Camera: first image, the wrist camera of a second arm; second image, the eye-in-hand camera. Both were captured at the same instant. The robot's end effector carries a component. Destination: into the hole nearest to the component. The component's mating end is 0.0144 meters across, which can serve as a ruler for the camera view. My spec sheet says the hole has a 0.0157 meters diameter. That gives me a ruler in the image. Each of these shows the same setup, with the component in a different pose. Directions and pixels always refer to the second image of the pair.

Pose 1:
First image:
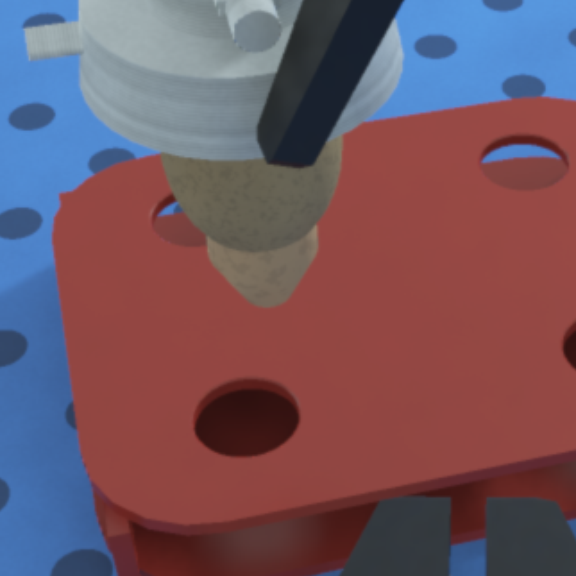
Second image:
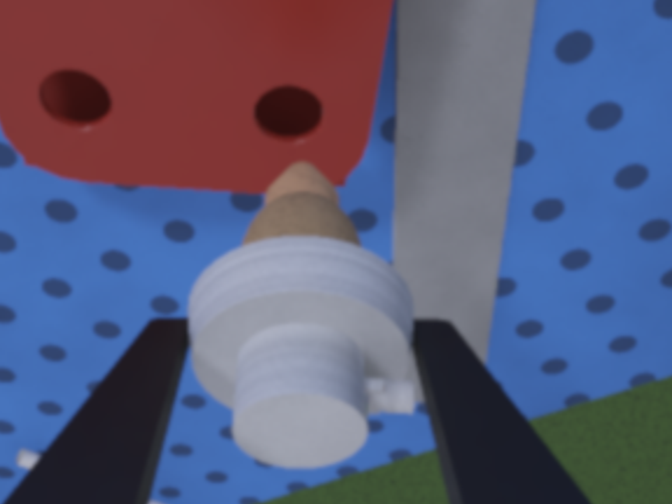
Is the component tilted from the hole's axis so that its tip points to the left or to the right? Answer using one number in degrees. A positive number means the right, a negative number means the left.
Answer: 0

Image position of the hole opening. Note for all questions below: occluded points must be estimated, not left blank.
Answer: (289, 115)

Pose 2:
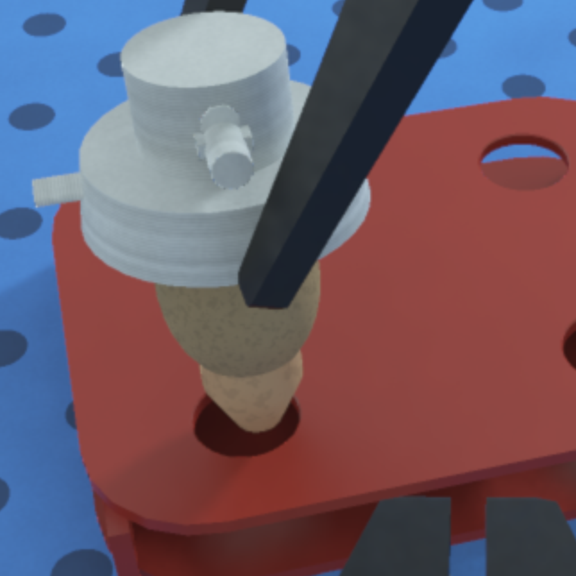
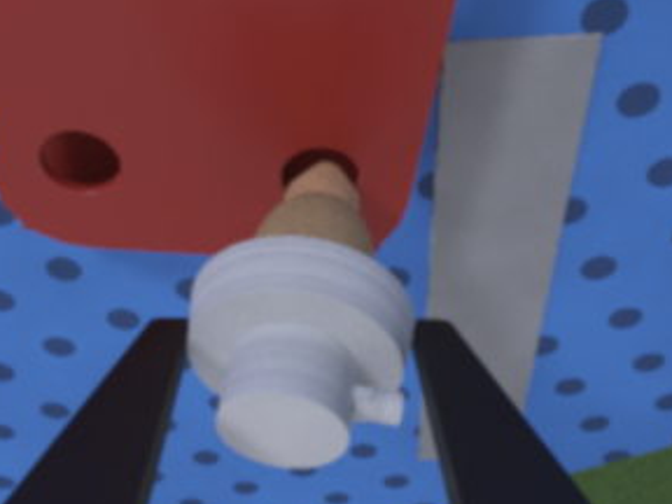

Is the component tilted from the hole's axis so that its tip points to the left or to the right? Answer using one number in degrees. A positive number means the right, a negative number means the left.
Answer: 7

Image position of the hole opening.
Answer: (320, 179)

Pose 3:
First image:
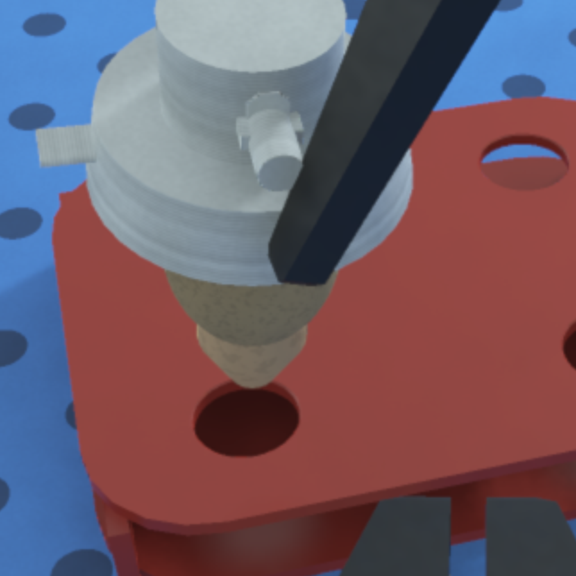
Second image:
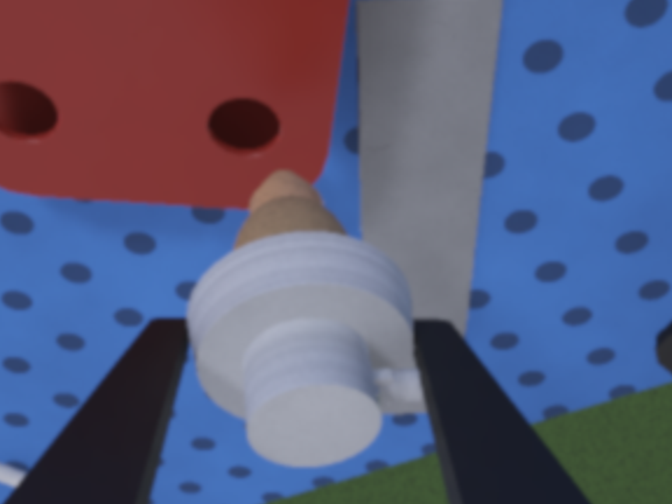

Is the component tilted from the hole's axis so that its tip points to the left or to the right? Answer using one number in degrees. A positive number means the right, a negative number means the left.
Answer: -6

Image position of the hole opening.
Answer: (244, 128)
